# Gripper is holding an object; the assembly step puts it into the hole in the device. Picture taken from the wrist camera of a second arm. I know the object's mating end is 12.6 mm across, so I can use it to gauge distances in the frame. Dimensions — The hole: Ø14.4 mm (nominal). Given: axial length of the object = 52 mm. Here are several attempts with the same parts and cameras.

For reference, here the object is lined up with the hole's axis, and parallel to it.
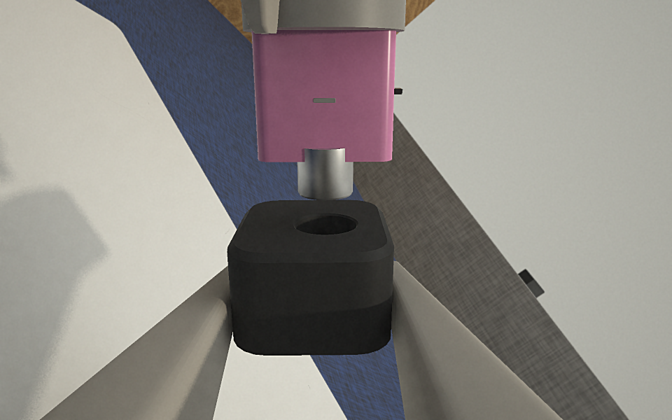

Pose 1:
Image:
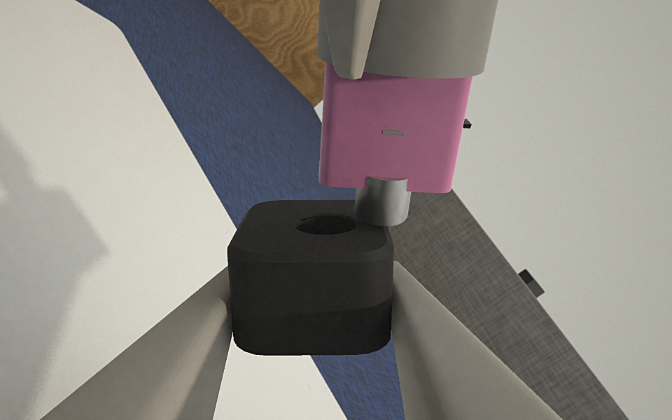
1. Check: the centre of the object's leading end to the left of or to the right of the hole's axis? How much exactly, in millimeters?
13 mm right

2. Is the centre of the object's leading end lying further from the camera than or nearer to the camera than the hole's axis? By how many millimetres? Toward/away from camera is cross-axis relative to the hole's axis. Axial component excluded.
1 mm further

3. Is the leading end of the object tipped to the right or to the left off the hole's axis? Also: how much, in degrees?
4 degrees left
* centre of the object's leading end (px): (380, 213)
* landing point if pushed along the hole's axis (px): (380, 222)
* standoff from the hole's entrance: 2 mm

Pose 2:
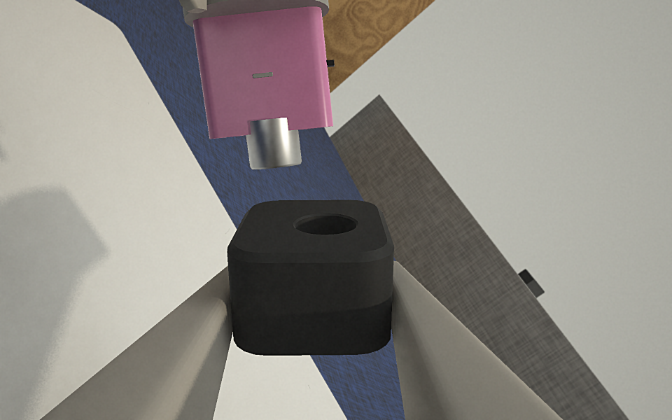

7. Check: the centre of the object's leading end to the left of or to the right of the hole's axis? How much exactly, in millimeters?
11 mm left

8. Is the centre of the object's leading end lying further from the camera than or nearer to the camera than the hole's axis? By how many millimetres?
10 mm further

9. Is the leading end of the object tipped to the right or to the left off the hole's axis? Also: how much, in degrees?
5 degrees right
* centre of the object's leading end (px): (276, 166)
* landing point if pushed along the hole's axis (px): (278, 211)
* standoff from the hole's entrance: 12 mm

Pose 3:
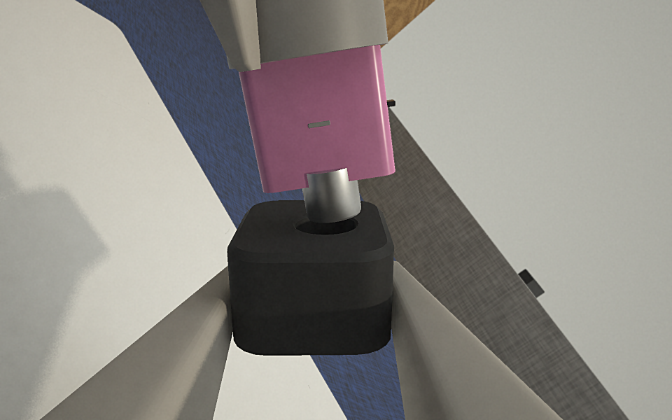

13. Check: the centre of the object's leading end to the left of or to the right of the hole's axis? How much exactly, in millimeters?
2 mm right

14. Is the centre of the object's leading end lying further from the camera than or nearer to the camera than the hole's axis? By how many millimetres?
2 mm nearer

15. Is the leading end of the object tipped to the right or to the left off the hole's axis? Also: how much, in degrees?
9 degrees right
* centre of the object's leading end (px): (334, 213)
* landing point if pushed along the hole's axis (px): (334, 225)
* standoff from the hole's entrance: 3 mm

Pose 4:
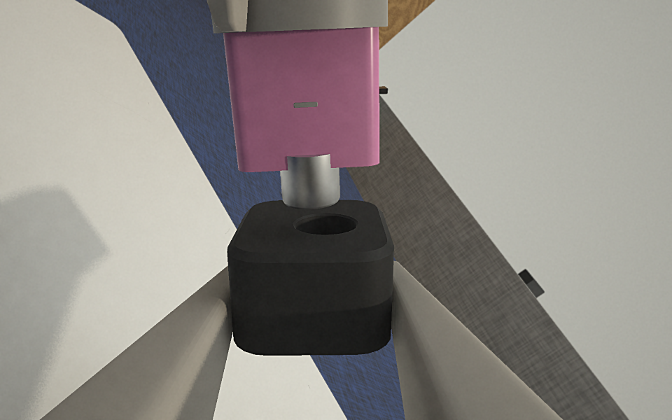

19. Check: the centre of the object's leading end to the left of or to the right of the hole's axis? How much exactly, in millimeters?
3 mm left

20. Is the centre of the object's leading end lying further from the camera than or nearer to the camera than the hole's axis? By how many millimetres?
6 mm nearer

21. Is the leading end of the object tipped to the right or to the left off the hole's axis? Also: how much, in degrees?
2 degrees right
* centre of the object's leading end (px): (311, 199)
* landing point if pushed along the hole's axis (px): (311, 231)
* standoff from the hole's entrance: 7 mm

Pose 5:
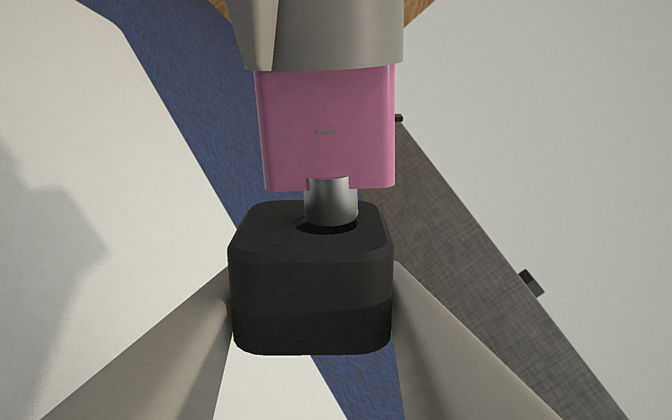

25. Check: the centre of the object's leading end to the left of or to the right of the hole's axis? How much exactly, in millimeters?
1 mm right

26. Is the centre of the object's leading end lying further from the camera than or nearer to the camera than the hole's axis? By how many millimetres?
2 mm further

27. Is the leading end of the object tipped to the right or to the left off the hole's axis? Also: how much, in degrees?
2 degrees right
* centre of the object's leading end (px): (331, 216)
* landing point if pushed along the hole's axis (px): (331, 220)
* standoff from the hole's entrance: 1 mm
